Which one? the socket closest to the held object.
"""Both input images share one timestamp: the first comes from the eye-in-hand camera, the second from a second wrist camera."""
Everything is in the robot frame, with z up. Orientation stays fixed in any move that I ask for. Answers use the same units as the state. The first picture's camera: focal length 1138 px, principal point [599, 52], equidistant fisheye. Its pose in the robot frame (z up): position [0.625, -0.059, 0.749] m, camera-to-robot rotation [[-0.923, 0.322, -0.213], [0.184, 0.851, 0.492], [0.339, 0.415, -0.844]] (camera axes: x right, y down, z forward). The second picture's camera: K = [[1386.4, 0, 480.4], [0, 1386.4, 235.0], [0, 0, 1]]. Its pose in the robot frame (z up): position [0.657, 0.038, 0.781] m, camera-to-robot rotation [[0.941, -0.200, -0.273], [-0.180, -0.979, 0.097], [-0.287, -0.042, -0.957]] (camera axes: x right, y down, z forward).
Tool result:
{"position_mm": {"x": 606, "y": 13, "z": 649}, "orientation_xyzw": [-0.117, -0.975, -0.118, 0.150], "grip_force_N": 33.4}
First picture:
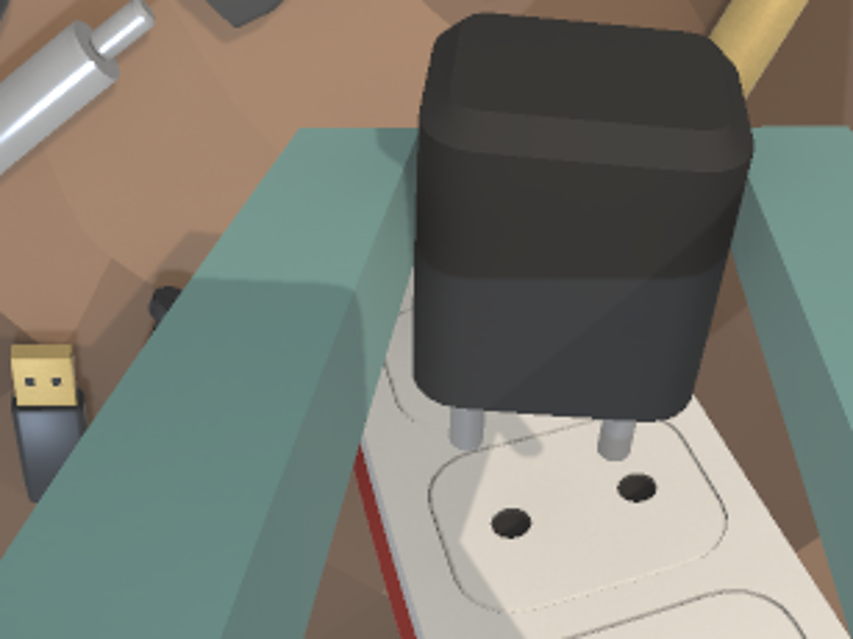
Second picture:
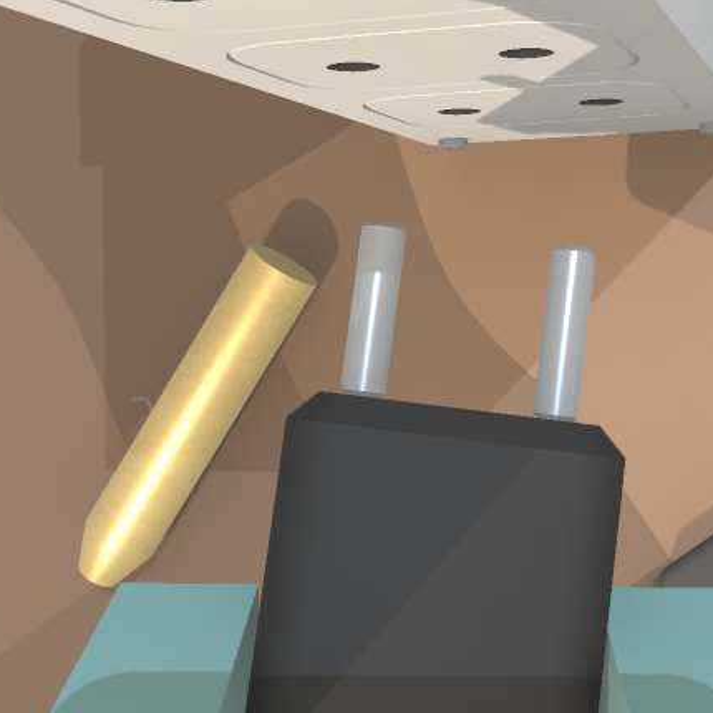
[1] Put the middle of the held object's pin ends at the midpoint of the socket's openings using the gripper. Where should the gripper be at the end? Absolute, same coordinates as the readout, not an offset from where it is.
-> {"x": 604, "y": 32, "z": 645}
